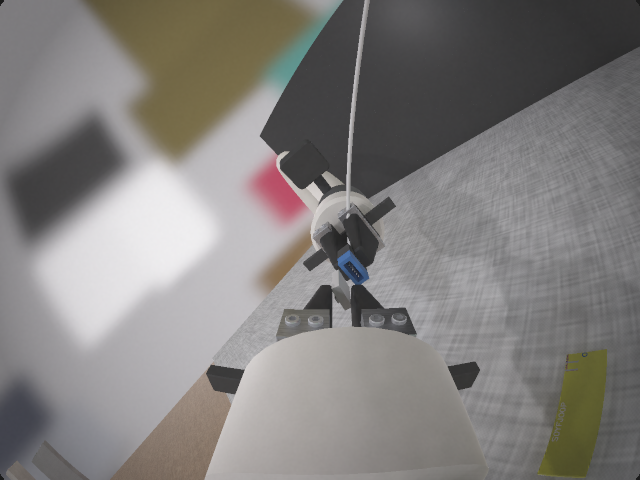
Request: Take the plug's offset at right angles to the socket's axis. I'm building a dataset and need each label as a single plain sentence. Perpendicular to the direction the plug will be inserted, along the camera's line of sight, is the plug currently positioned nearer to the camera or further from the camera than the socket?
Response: It is positioned further from the camera.
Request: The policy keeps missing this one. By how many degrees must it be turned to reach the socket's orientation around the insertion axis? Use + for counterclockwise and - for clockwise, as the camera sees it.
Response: 10°
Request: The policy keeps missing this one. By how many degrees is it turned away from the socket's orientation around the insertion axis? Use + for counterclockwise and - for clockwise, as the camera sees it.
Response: -10°
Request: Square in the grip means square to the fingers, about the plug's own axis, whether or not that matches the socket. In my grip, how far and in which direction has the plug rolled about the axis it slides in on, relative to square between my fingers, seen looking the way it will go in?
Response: 28° counterclockwise
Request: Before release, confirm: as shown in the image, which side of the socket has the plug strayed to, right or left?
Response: Left
